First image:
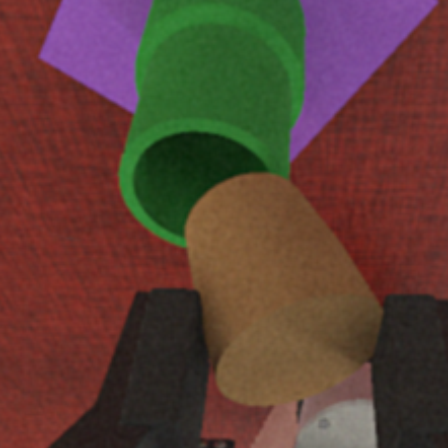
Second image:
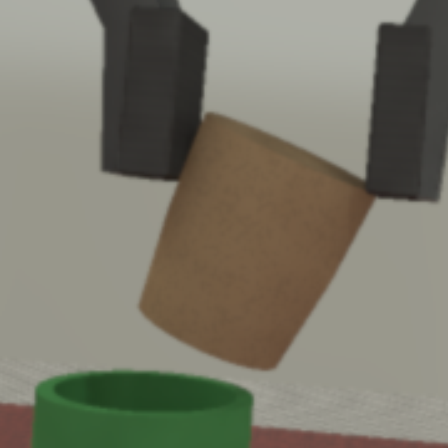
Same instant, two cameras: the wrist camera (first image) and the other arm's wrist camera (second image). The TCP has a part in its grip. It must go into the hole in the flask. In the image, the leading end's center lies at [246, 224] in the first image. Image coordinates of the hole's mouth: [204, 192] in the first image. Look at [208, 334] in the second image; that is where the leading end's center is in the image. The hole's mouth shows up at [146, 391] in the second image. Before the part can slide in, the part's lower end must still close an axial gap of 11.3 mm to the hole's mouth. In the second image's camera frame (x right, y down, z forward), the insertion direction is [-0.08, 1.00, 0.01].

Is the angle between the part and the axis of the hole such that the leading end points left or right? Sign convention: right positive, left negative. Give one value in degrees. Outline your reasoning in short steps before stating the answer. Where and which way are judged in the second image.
Leading end at [208, 334]
30 mm back along its center line: [277, 185]
If it were straight, that would be at [220, 170]
The difference has a component of 57.1 px right
At about 5.53 px/mm, that's 57.1 / 5.53 = 10.3 mm
Its tail end leans asin(10.3 / 30) = 20° that way, so its leading end points left
Final answer: -20
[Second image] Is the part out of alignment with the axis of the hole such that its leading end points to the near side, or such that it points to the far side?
Far side
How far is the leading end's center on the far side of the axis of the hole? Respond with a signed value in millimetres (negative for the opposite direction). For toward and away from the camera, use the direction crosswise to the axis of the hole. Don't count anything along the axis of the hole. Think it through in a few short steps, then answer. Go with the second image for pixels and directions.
The second image: leading end at [208, 334], hole at [146, 391]
The first image: leading end at [246, 224], hole at [204, 192]
Let g be the gap along the axis, d the offset away from the second image's camera, and s the offset to the right in the second image
s ≈ 10.5 mm
In the second image it looks 10.7 mm out along the axis: 0.98 g + 0.21 d = 10.7
In the first image it looks 5.1 mm out along the axis: 0.66 g - 0.68 d - 0.32 s = 5.1
Solving: g = 11.2 mm, d = -1.5 mm
Final answer: -1.5
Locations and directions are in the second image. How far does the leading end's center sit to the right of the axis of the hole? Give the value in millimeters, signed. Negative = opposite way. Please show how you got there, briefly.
Leading end at [208, 334], hole at [146, 391]
Gap along the axis ≈ 11.3 mm
Pushed straight in, it lands at [203, 396]
Its miss has a component of 57.9 px right
Scale that way ≈ 5.54 px/mm
Offset = 57.9 / 5.54 = 10.5 mm
Final answer: 10.5
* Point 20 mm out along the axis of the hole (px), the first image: [195, 255]
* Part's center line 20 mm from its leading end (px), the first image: [275, 290]
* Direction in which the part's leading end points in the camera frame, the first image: [-0.33, -0.79, 0.52]
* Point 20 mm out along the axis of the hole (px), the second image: [154, 282]
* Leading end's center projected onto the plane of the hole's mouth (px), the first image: [249, 190]
